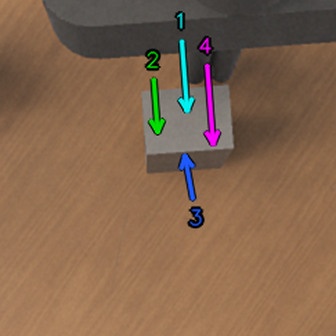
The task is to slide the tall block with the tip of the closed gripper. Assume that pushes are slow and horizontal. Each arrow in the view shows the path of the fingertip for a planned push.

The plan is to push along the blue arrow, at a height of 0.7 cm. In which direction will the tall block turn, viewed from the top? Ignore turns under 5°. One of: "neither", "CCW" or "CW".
neither
